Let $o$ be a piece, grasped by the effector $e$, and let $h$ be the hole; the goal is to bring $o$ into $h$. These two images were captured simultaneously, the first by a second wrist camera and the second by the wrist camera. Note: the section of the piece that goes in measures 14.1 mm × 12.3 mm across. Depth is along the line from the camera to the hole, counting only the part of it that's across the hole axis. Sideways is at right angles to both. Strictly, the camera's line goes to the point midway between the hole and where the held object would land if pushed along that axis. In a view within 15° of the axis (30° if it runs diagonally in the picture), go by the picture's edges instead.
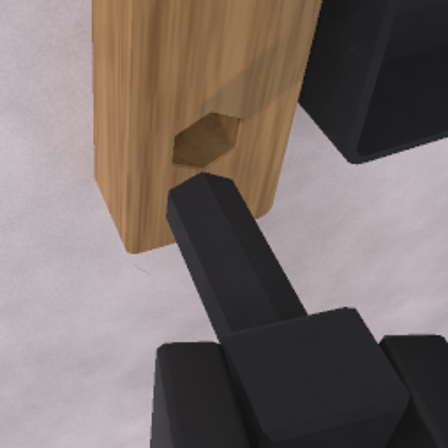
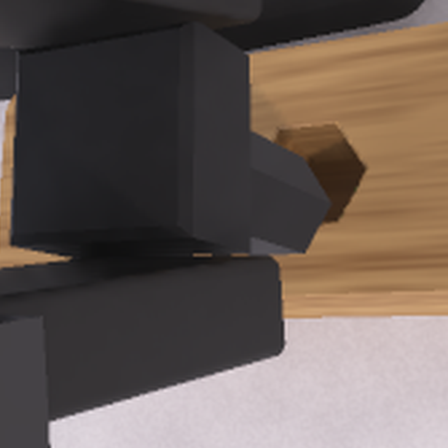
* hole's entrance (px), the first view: (207, 142)
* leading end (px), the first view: (197, 196)
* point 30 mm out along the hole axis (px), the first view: (287, 268)
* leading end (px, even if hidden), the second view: (279, 207)
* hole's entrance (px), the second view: (307, 173)
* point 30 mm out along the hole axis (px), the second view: (225, 107)
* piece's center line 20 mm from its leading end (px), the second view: (212, 181)
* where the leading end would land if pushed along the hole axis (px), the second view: (307, 226)
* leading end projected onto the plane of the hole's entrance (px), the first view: (172, 151)
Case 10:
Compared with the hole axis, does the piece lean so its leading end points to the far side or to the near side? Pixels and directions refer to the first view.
far side
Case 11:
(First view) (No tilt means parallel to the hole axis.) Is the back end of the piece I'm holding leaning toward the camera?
Yes.
